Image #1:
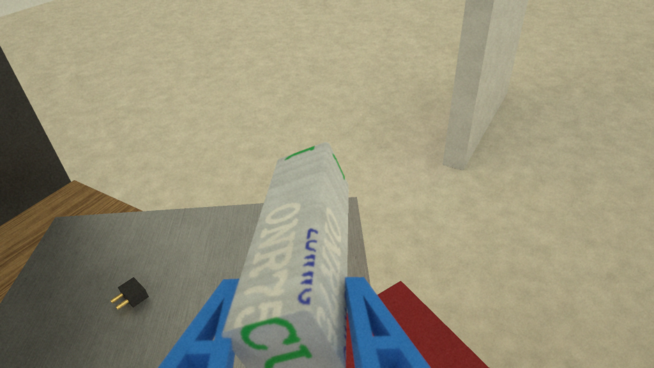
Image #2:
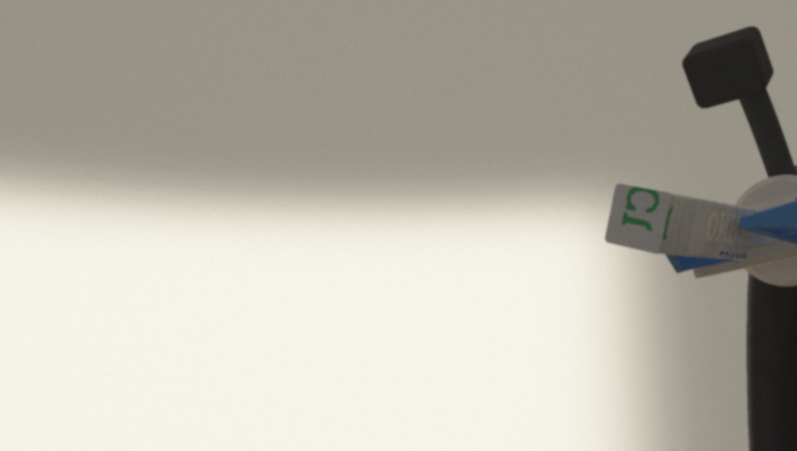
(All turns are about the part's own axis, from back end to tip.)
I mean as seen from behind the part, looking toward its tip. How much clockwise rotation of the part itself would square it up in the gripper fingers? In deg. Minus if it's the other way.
25
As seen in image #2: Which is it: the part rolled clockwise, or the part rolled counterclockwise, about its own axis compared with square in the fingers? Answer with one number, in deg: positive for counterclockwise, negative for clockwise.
-25
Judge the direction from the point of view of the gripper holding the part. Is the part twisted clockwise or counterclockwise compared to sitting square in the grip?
Counterclockwise
